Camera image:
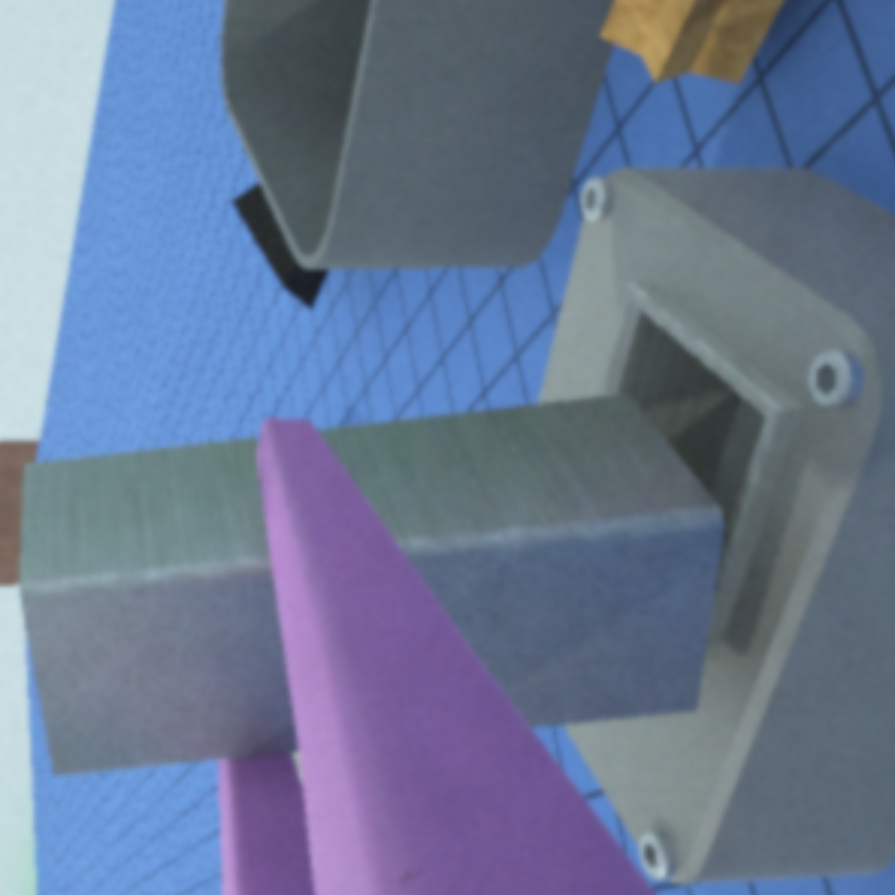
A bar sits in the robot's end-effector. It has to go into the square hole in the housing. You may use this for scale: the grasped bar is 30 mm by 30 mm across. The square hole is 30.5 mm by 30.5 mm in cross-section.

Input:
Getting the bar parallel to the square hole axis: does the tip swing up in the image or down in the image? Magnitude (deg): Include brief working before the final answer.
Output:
Tip at (657, 547)
50 mm back along its center line: (258, 591)
If it were straight, that would be at (266, 557)
The difference has a component of 36.7 px down in the image
At about 8.05 px/mm, that's 36.7 / 8.05 = 4.6 mm
Its rear end leans asin(4.6 / 50) = 5° that way, so its tip points up in the image
Answer: Down, 5°
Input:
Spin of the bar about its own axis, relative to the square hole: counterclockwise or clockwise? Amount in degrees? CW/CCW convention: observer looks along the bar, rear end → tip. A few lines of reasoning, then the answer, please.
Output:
Across its tip, its midline runs from (647, 641) to (669, 445)
Matched to the square hole, that would run from (646, 640) to (670, 445)
So it's rolled about 0°
Answer: 0°
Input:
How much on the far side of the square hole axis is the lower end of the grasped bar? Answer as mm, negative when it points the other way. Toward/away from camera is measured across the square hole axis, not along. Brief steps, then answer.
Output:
Tip at (657, 547), square hole at (656, 464)
Gap along the axis ≈ 4.0 mm
Pushed straight in, it lands at (688, 546)
Its miss has a component of 26.9 px towards the camera
Scale that way ≈ 4.41 px/mm
Offset = 26.9 / 4.41 = 6.1 mm
Answer: -6.1
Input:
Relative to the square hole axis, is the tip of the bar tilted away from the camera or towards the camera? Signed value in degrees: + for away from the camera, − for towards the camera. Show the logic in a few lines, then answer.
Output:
If it were straight, the bar would be seen about 60° from end-on
It's seen about 70° from end-on
Its rear end leans 70 - 60 = 10° away from the camera, so its tip points towards the camera
Answer: -10
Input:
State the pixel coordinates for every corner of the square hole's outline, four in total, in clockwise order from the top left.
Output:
(631, 309), (756, 419), (684, 630), (578, 499)
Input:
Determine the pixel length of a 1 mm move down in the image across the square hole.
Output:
7.7
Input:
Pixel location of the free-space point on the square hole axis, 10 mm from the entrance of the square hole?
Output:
(583, 465)
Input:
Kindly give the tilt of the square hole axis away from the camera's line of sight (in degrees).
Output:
60°
